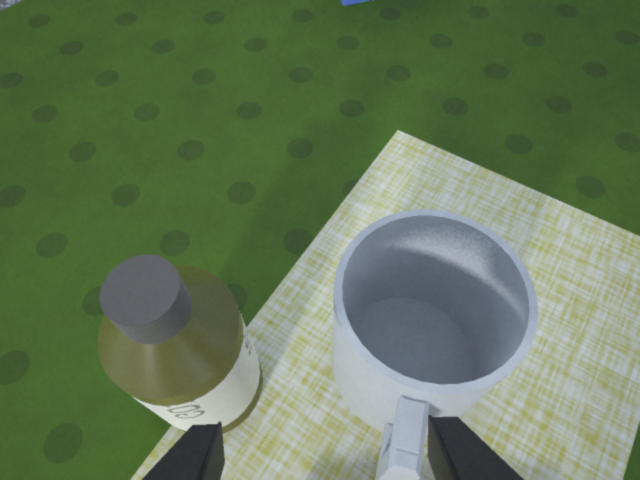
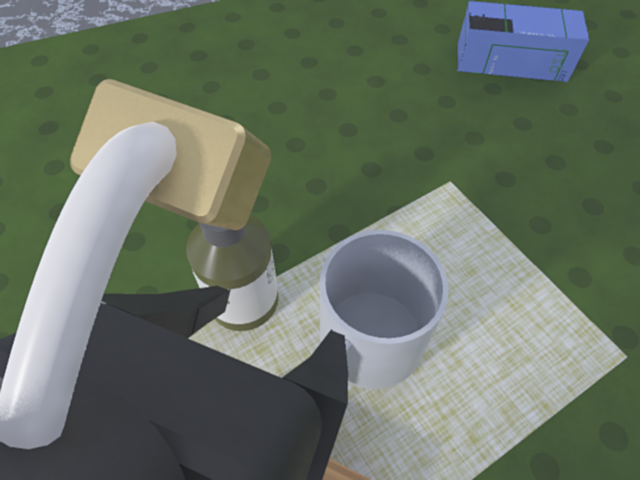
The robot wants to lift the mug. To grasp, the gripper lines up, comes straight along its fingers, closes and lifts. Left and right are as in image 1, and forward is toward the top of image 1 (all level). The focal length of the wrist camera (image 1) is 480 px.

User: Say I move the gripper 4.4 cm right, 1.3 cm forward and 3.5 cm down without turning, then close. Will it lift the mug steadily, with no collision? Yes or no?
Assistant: Yes

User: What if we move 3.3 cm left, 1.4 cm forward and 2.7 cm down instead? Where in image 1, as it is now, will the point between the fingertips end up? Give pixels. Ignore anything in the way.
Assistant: (237, 410)

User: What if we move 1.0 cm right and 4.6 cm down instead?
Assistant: (351, 458)

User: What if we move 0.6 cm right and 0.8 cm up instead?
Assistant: (345, 434)
